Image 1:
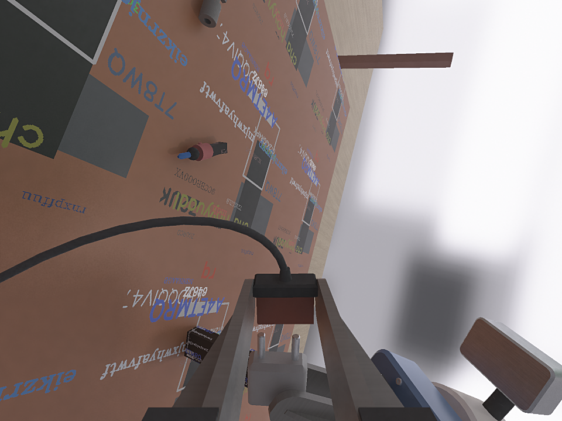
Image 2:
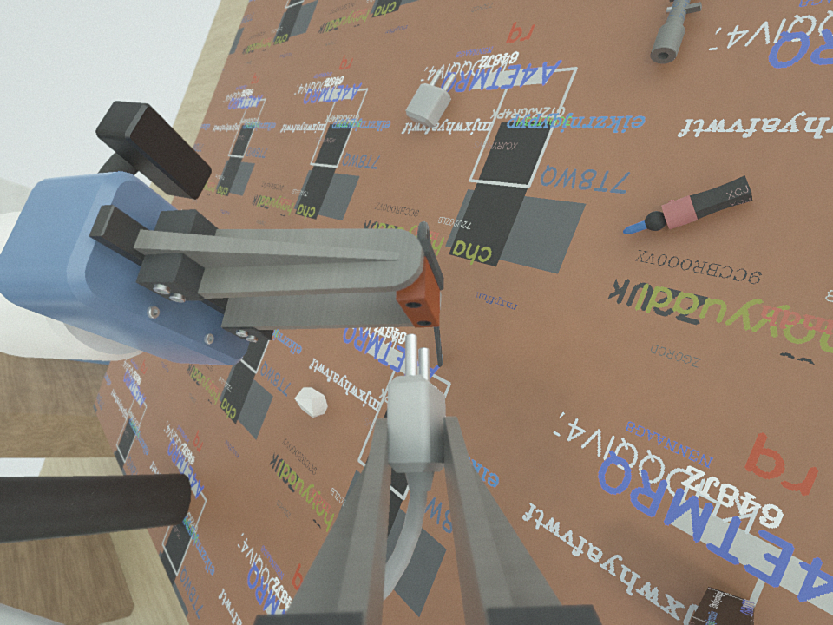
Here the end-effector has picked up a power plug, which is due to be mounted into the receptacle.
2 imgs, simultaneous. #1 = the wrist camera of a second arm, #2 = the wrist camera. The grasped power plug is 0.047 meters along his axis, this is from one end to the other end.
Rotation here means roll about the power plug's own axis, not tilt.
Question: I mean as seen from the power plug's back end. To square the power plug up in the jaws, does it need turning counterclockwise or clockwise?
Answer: Clockwise
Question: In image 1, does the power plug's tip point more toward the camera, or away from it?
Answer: Toward
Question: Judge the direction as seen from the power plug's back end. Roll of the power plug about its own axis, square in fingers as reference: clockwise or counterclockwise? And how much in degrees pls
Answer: Counterclockwise, 14.8°
